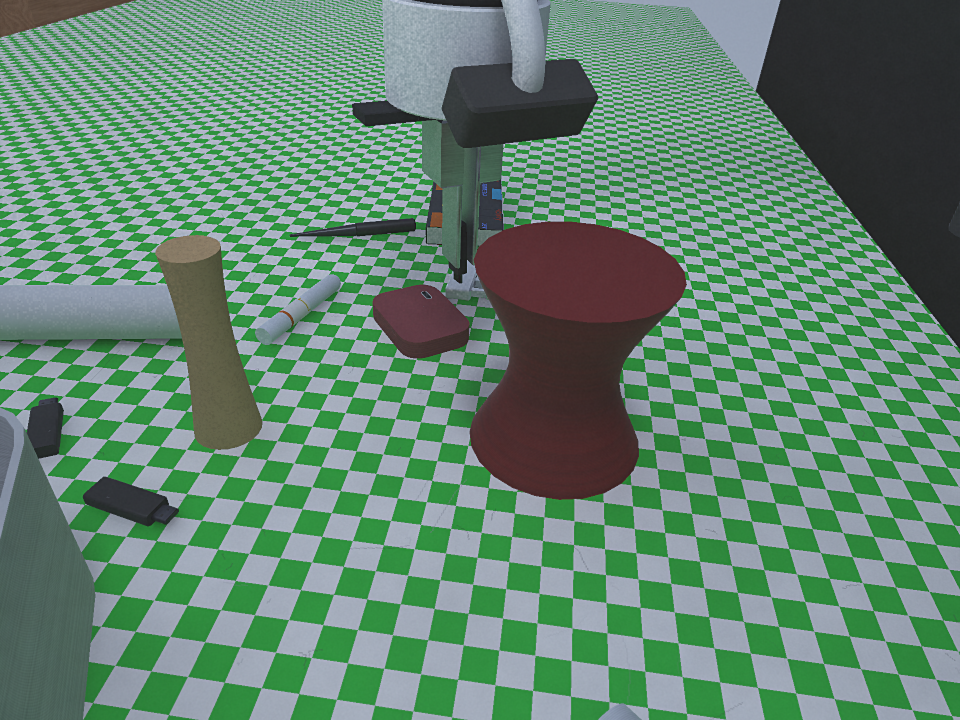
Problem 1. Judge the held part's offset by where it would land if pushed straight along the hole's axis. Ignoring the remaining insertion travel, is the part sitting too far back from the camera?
Yes.
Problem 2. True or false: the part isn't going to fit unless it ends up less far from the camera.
True
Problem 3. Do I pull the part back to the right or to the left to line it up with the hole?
left
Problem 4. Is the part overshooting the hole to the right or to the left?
right
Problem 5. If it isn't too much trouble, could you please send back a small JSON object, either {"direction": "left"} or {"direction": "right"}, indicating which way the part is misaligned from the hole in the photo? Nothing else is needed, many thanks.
{"direction": "right"}
